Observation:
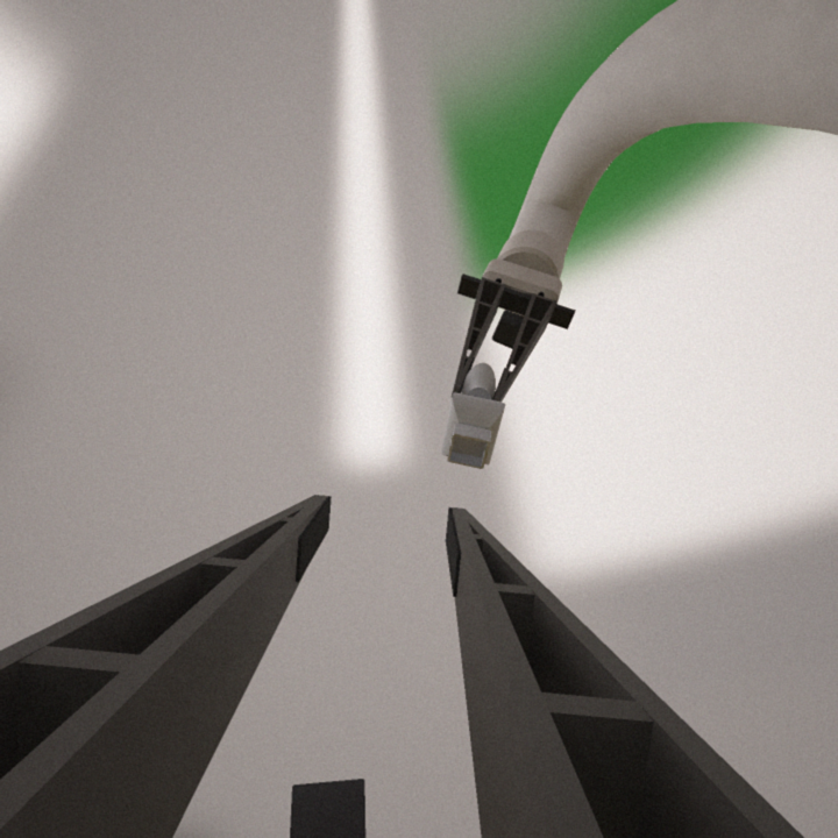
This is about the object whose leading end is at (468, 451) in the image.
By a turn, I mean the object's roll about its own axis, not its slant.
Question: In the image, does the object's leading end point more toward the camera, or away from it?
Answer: toward

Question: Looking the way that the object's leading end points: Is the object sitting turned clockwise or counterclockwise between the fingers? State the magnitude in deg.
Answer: 4.8° clockwise
